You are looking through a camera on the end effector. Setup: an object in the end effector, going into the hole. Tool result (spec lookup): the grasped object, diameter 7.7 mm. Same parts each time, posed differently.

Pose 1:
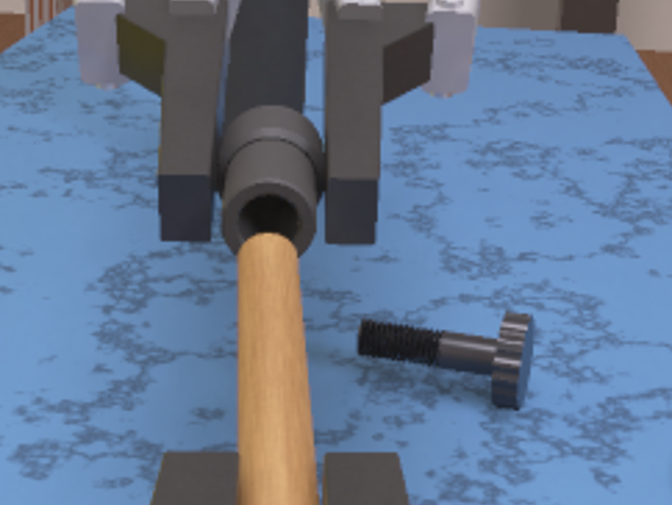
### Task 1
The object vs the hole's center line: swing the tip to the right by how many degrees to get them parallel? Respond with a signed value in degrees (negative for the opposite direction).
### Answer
2
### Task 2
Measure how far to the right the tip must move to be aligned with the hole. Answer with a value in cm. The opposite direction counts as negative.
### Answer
-0.01

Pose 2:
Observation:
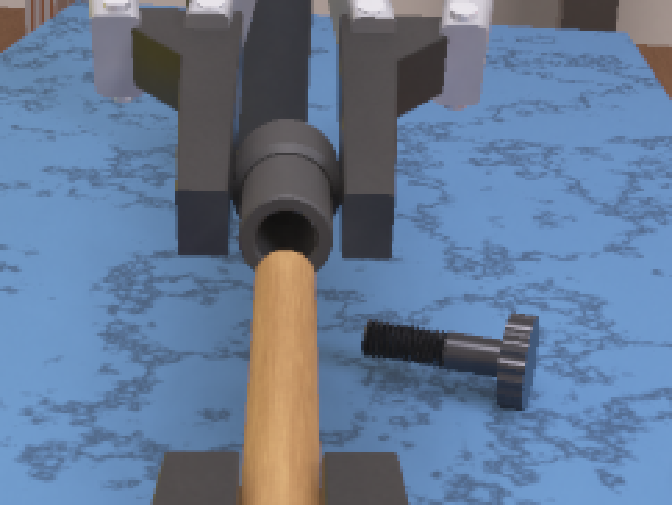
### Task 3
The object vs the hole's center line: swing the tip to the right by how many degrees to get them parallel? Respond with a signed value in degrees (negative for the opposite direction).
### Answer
0
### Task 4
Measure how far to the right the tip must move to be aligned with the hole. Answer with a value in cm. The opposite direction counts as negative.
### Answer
0.00

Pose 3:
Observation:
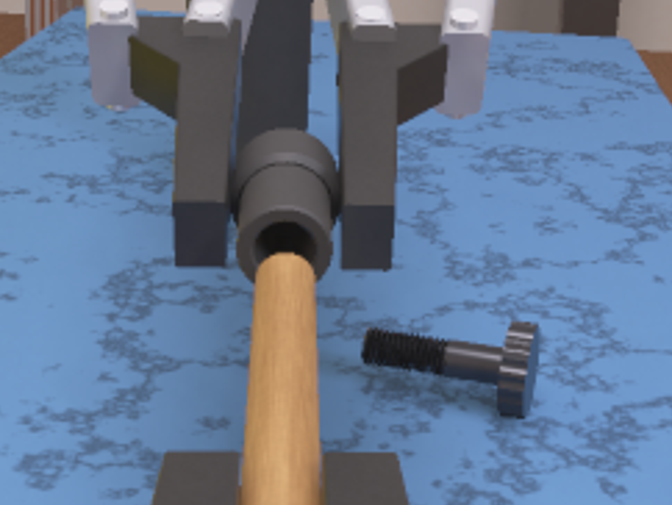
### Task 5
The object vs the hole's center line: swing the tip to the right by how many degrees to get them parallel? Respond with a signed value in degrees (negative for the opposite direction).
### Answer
0
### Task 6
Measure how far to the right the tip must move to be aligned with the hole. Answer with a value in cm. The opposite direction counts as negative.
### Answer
-0.02
